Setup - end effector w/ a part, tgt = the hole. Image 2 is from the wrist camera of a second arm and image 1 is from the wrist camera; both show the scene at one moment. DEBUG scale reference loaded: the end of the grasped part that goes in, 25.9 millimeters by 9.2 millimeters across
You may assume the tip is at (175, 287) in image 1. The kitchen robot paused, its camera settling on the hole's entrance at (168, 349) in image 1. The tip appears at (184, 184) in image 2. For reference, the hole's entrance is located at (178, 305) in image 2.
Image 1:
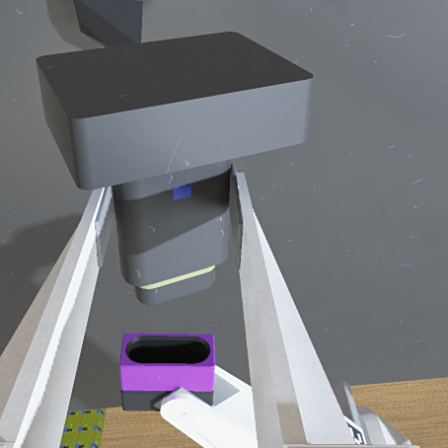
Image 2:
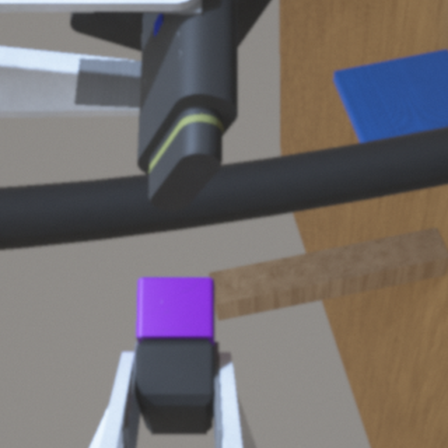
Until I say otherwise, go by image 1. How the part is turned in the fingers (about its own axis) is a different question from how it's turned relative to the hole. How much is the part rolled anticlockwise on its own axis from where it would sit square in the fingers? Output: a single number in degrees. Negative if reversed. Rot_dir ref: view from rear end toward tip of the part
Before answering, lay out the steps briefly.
Across its tip, its midline runs from (138, 299) to (211, 277)
Square in the fingers, that would run from (136, 288) to (215, 287)
So it's rolled about 24° anticlockwise
So: +24
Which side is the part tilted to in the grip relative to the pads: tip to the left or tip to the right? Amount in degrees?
right, 2°
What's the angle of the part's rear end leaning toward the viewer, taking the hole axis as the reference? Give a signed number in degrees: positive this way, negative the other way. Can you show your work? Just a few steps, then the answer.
If it were straight, the part would be seen about 47° from end-on
It's seen about 48° from end-on
Its rear end leans 48 - 47 = 1° away from the viewer, so its tip points toward the viewer
So: -1
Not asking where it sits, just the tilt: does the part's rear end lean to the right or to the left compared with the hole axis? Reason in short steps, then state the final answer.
Tip at (175, 287)
50 mm back along its center line: (171, 144)
If it were straight, that would be at (176, 145)
The difference has a component of 5.0 px to the left
At about 3.79 px/mm, that's 5.0 / 3.79 = 1.3 mm
Its rear end leans asin(1.3 / 50) = 1° that way, so its tip points to the right
So: left
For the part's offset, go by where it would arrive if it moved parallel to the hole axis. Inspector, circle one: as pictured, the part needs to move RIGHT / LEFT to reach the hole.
Left
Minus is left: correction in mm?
-2.5 mm
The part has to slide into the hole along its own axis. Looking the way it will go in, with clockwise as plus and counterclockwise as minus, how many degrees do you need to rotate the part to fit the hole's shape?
+24°
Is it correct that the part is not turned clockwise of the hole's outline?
Yes
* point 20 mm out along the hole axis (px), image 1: (167, 305)
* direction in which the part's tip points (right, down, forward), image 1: [0.00, 0.87, 0.49]
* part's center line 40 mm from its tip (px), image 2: (187, 28)
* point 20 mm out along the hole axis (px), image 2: (178, 216)
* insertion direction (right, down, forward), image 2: [0.00, 0.96, -0.28]
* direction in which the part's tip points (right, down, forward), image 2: [-0.01, 0.95, -0.30]
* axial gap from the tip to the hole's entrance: 26.3 mm
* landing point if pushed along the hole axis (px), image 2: (183, 301)
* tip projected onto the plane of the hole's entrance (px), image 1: (175, 346)
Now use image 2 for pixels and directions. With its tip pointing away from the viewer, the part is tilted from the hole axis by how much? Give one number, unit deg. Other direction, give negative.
-2
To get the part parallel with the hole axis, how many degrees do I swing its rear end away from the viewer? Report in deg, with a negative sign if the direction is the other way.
-2
